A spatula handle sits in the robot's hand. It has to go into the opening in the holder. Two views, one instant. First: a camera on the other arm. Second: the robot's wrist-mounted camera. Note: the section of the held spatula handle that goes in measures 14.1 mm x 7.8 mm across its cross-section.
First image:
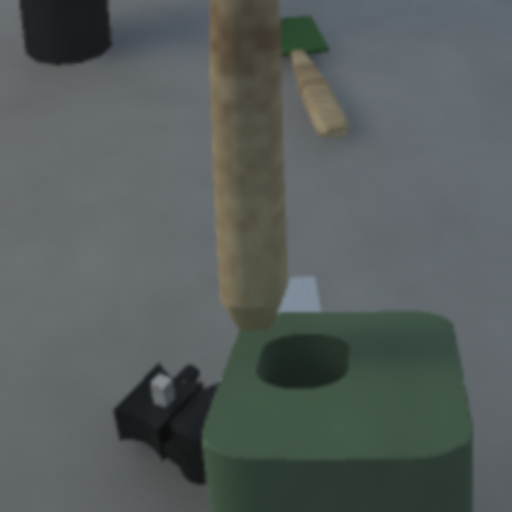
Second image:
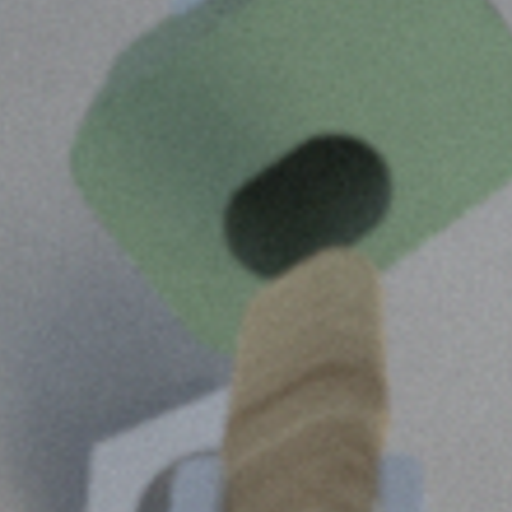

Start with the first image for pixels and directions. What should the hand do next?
Tilt the spatula handle's back end 2.0 deg nearer to the camera, pivoting on its leading end. Turn it 2.5 deg anticlockwise, as seen from its back end. Shift the spatula handle 5.7 mm to the right and 4.7 mm nearer to the camera. Then guide it straight in.
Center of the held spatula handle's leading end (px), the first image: (256, 320)
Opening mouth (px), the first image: (303, 359)
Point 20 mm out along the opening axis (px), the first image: (296, 208)
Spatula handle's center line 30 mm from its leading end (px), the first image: (247, 89)
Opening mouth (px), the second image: (307, 207)
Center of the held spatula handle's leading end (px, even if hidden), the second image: (313, 291)
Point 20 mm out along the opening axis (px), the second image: (309, 265)
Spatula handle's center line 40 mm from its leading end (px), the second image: (303, 453)
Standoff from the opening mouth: 3.8 mm
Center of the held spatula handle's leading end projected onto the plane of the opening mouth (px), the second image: (312, 280)
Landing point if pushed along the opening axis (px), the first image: (258, 347)
